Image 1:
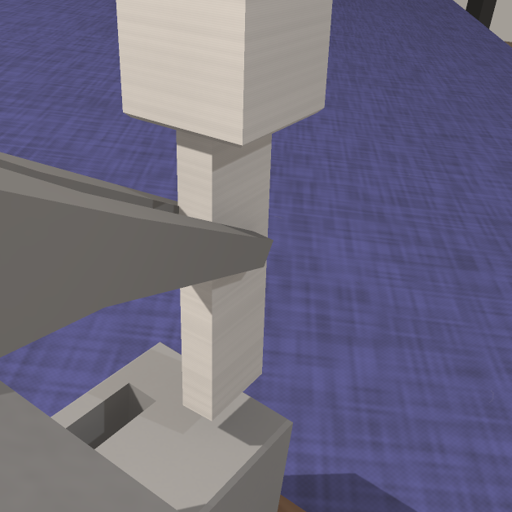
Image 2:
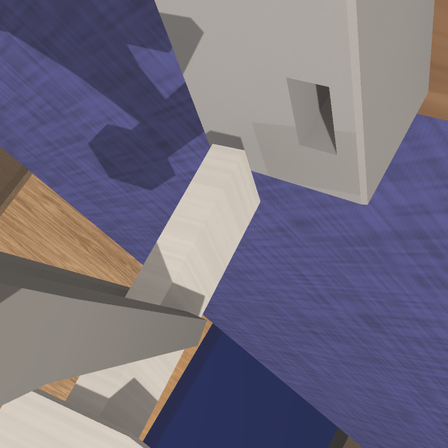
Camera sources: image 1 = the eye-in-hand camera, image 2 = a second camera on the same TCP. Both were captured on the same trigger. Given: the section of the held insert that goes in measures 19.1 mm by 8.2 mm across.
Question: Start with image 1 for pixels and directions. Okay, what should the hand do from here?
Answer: Swing the held insert's back end 4.2 deg right and 2.1 deg closer to the camera, pivoting on its leading end. Shift the held insert 25.2 mm left and 1.4 mm closer to the camera. Then guide it straight in.
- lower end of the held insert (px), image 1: (223, 388)
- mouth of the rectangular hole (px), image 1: (111, 415)
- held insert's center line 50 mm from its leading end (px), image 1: (225, 190)
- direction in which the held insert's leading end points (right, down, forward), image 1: [-0.04, 0.90, 0.42]
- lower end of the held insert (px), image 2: (237, 173)
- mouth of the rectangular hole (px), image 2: (312, 118)
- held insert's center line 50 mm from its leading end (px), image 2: (138, 357)
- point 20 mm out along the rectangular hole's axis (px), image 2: (267, 194)
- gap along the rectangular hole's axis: 7.2 mm
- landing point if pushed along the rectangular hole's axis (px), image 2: (252, 151)
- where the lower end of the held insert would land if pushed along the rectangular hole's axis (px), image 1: (221, 412)
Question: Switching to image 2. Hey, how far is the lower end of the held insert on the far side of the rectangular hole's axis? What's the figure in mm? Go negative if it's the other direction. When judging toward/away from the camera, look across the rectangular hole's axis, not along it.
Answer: 24.0
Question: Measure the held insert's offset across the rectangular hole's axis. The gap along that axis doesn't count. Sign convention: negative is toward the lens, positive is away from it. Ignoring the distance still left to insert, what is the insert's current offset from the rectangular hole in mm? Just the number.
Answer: 24.0
